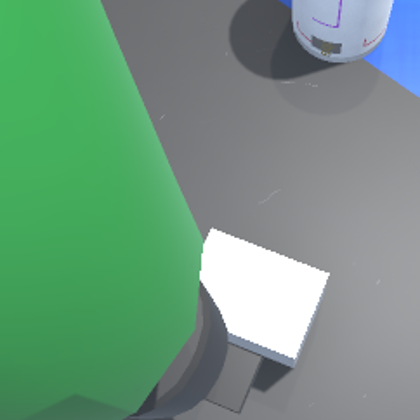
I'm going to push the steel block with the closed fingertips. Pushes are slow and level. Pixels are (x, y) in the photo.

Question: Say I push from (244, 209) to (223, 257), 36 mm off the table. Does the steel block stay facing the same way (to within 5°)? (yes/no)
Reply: no
